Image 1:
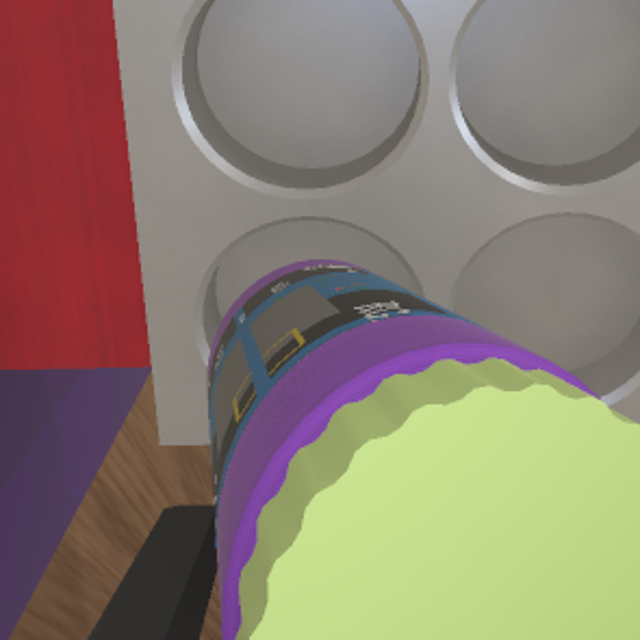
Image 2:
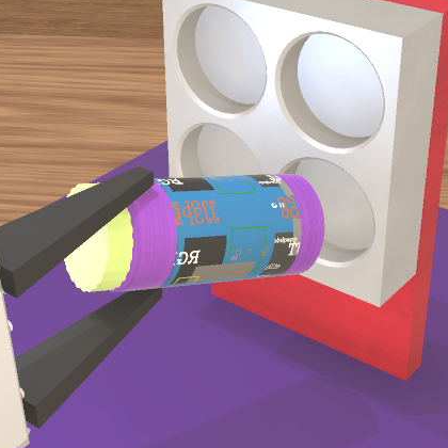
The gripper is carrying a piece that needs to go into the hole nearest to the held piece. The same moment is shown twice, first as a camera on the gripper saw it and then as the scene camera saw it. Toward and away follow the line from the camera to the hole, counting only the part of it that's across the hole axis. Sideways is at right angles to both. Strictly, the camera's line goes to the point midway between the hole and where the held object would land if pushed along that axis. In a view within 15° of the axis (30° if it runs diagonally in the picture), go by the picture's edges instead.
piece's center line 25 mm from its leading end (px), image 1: (334, 391)
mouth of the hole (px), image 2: (322, 213)
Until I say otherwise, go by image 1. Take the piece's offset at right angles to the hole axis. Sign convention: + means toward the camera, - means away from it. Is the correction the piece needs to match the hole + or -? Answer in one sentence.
The correction is -.
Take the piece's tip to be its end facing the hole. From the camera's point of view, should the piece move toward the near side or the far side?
Toward the far side.
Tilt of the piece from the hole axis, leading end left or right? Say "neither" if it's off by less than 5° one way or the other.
left
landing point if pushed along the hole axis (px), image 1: (324, 316)
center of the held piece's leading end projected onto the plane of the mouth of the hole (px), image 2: (318, 206)
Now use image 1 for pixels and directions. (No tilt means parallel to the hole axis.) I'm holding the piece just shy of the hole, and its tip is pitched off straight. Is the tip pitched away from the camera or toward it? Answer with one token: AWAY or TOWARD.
AWAY
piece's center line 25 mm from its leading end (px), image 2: (254, 226)
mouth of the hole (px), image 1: (311, 324)
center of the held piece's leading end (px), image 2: (294, 223)
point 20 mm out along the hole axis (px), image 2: (300, 229)
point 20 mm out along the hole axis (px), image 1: (303, 368)
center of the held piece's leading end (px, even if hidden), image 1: (316, 365)
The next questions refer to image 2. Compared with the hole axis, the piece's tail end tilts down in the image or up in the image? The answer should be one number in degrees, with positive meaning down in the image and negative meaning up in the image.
-25
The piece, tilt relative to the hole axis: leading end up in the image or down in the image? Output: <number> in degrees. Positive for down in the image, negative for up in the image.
+25
